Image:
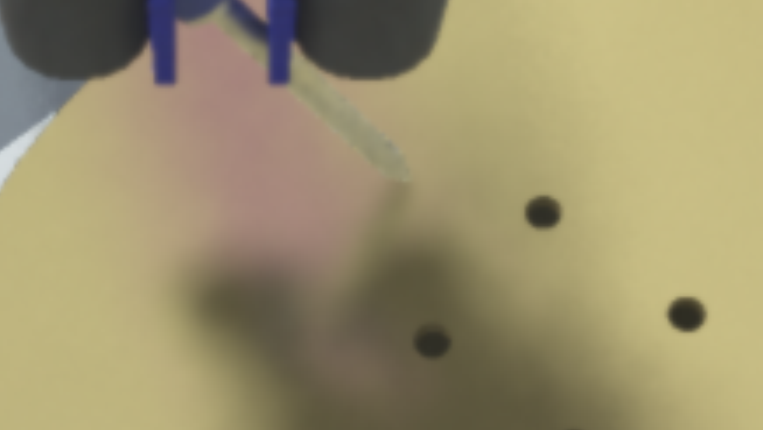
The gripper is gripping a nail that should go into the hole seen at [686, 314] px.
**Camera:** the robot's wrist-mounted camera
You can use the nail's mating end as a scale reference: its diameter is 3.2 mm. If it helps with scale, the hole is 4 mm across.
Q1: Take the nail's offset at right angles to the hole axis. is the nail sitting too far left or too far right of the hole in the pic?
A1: too far left

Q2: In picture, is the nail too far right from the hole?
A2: No

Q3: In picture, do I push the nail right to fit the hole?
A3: Yes

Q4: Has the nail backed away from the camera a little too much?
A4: Yes

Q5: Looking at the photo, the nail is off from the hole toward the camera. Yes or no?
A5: No

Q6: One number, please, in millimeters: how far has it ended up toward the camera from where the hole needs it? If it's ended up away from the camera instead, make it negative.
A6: -13.9 mm

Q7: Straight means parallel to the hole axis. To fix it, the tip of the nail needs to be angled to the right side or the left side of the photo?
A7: It needs to be angled to the left side.

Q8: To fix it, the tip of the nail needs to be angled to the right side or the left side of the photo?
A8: It needs to be angled to the left side.
